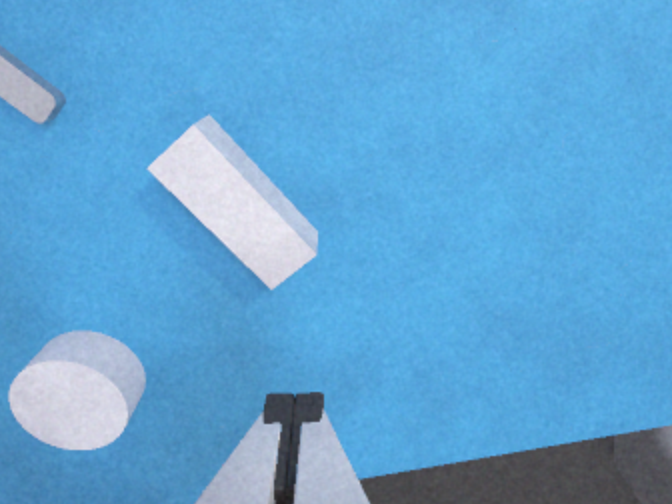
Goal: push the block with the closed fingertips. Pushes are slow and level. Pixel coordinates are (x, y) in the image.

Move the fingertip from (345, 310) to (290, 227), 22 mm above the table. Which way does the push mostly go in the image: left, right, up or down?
up

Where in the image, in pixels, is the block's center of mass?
(240, 203)

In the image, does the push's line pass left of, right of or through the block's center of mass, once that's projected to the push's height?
Right of it

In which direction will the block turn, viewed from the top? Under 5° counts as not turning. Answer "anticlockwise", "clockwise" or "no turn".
anticlockwise
